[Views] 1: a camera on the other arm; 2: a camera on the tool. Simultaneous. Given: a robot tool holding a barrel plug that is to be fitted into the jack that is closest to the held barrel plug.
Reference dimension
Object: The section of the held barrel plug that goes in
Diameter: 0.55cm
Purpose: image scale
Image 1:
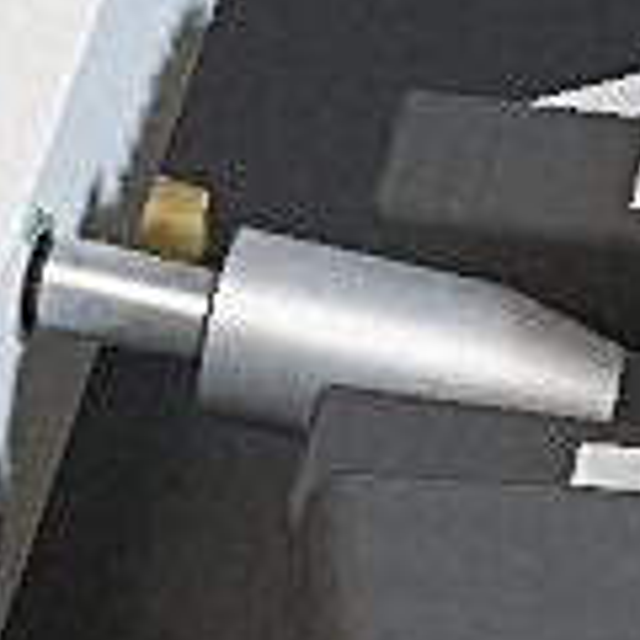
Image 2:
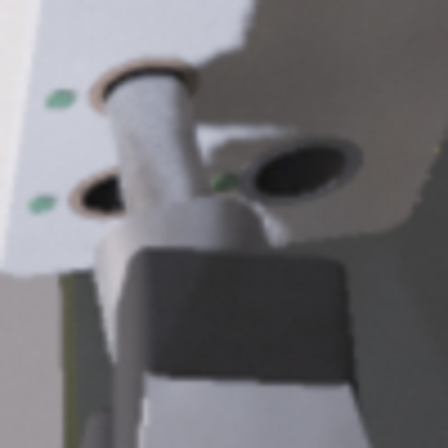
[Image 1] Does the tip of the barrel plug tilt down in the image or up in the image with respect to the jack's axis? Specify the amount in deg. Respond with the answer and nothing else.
0°
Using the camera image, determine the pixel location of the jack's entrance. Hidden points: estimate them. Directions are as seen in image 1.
[34, 278]
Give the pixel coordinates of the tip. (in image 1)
[37, 278]
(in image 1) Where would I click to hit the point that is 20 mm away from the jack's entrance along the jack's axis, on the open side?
[376, 359]
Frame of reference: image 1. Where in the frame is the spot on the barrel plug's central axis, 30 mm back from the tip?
[556, 399]
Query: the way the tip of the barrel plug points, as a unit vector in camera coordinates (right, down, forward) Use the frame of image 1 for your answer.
[-0.96, -0.20, 0.19]
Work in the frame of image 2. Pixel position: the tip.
[143, 90]
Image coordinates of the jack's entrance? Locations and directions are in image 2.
[143, 88]
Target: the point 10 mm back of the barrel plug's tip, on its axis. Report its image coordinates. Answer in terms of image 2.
[176, 229]
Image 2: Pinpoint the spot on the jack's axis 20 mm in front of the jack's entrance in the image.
[212, 383]
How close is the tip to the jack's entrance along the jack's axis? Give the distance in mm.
0.2 mm
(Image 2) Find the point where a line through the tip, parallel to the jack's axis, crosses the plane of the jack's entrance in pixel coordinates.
[143, 88]
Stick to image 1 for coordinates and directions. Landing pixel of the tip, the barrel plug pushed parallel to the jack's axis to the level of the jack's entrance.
[34, 278]
